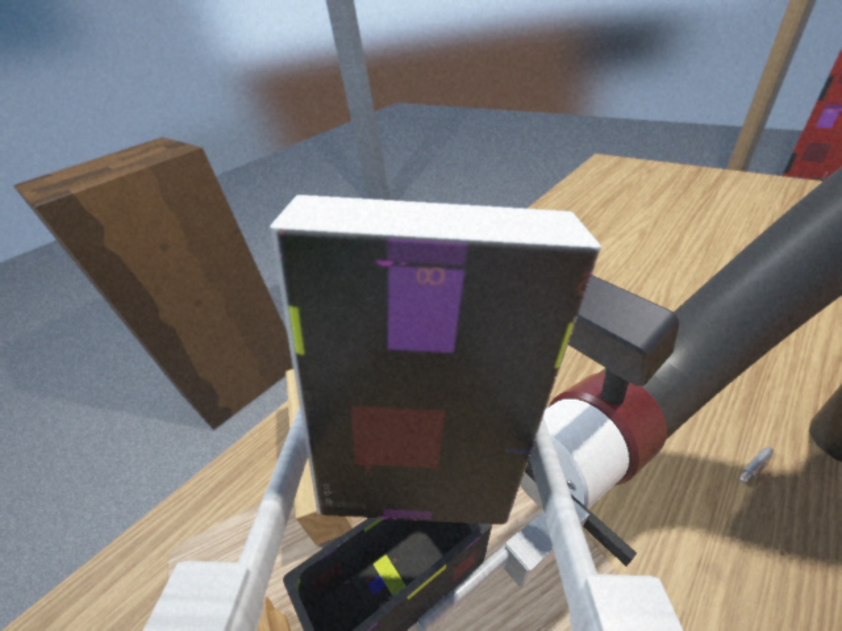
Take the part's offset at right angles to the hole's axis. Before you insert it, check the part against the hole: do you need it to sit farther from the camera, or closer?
Closer
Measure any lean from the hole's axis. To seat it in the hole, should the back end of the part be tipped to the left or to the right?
left
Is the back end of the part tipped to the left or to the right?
right
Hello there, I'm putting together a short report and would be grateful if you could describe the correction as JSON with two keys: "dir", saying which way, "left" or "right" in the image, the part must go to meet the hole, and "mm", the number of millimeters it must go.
{"dir": "left", "mm": 9}
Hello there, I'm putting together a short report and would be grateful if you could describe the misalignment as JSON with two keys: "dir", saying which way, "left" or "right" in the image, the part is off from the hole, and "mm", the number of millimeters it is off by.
{"dir": "right", "mm": 9}
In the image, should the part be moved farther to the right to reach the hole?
No
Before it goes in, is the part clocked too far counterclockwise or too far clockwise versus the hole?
clockwise
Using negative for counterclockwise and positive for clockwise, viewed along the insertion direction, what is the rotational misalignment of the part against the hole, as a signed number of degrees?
+38°
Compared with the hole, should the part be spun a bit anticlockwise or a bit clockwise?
anticlockwise
